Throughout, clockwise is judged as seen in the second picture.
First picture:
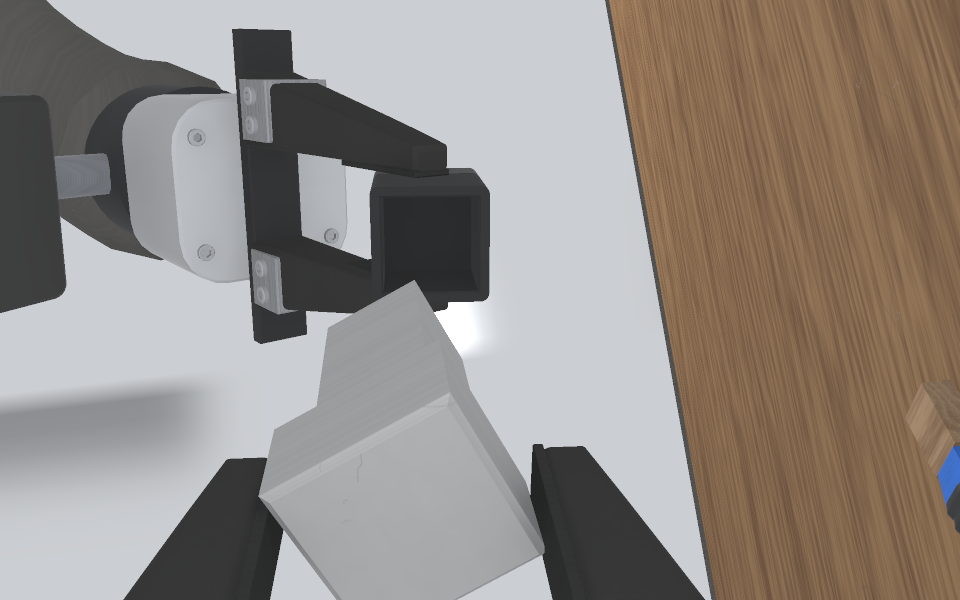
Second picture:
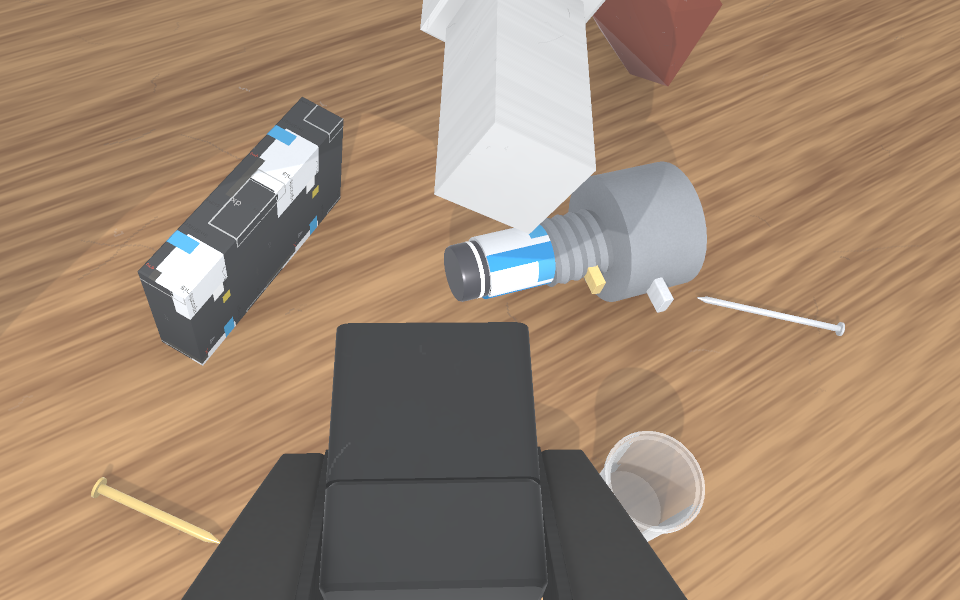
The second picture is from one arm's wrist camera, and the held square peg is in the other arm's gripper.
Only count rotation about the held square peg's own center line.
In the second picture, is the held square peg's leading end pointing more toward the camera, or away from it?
Toward

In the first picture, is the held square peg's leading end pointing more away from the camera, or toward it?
Away

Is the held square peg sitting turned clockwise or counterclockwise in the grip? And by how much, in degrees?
29° clockwise
